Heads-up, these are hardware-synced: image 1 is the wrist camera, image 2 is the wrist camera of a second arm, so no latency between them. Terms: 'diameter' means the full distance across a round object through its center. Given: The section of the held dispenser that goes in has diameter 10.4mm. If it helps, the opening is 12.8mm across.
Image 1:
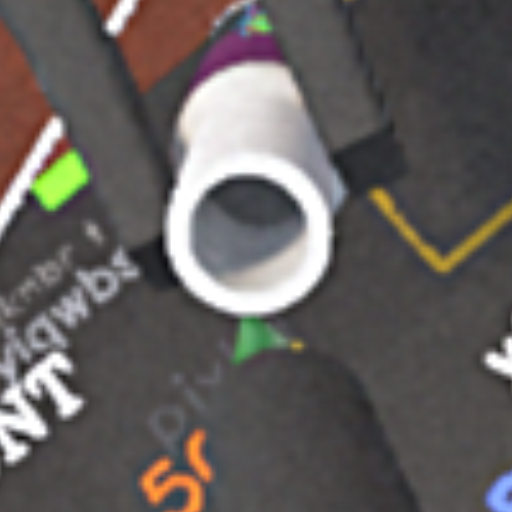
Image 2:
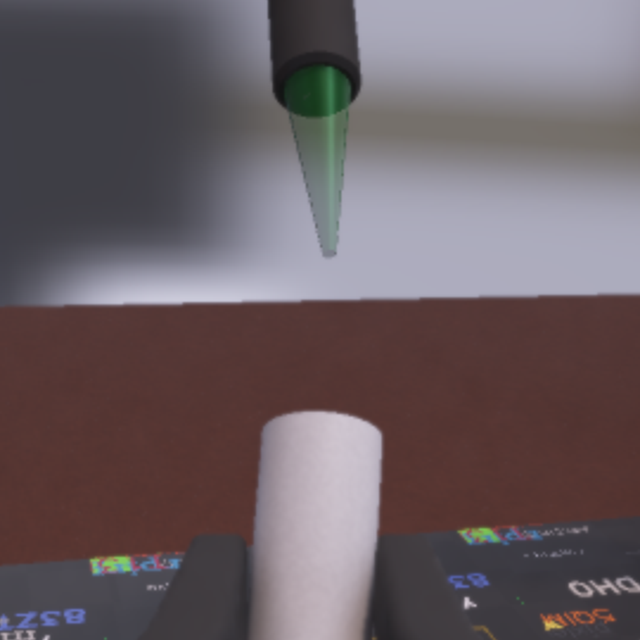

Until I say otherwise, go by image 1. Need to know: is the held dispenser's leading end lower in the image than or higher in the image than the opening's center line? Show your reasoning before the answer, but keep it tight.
Tip at (252, 325), opening at (248, 234)
Gap along the axis ≈ 29.3 mm
Pushed straight in, it lands at (263, 246)
Its miss has a component of 12.4 px down in the image
Scale that way ≈ 9.64 px/mm
Offset = 12.4 / 9.64 = 1.3 mm
=> lower

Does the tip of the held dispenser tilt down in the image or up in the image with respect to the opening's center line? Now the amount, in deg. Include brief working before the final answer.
Tip at (252, 325)
30 mm back along its center line: (287, 427)
If it were straight, that would be at (236, 429)
The difference has a component of 1.2 px up in the image
At about 11.98 px/mm, that's 1.2 / 11.98 = 0.1 mm
Its rear end leans asin(0.1 / 30) = 0° that way
=> 0 degrees

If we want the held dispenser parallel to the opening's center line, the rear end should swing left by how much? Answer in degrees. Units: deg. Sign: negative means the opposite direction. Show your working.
Tip at (252, 325)
30 mm back along its center line: (287, 427)
If it were straight, that would be at (236, 429)
The difference has a component of 50.3 px right
At about 12.57 px/mm, that's 50.3 / 12.57 = 4.0 mm
Its rear end leans asin(4.0 / 30) = 8° that way, so its tip points left
=> 8
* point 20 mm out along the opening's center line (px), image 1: (240, 285)
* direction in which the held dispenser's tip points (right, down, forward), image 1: [-0.15, -0.40, 0.90]
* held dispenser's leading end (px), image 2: (329, 253)
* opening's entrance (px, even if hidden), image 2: (322, 436)
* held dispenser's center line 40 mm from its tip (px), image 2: (313, 37)
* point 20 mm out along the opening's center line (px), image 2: (331, 305)
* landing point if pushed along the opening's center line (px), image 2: (316, 440)
